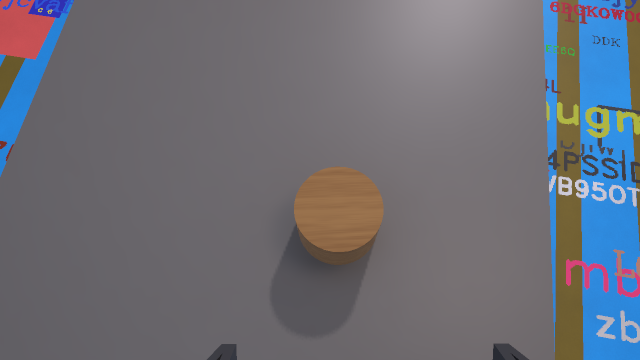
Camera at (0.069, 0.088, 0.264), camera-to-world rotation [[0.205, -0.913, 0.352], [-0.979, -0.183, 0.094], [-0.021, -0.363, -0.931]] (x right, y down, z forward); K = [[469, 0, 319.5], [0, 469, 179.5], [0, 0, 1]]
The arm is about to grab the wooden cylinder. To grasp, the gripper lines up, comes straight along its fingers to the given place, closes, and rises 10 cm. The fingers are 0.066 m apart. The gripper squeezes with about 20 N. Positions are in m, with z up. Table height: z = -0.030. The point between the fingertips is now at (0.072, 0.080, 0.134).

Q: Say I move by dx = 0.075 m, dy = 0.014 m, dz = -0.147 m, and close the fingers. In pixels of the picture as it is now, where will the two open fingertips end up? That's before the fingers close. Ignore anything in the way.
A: (292, 224) and (400, 223)

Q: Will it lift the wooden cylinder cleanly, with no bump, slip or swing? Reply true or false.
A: true

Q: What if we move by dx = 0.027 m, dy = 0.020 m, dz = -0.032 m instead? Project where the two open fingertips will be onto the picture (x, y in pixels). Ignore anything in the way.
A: (219, 261) and (410, 260)

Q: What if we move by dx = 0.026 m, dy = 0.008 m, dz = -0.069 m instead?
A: (265, 288) and (425, 287)

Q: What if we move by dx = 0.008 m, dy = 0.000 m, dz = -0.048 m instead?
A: (267, 332) and (451, 331)

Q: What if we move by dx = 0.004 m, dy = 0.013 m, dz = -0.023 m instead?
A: (213, 331) and (427, 330)

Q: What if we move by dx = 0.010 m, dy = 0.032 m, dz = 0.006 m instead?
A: (123, 286) and (376, 285)
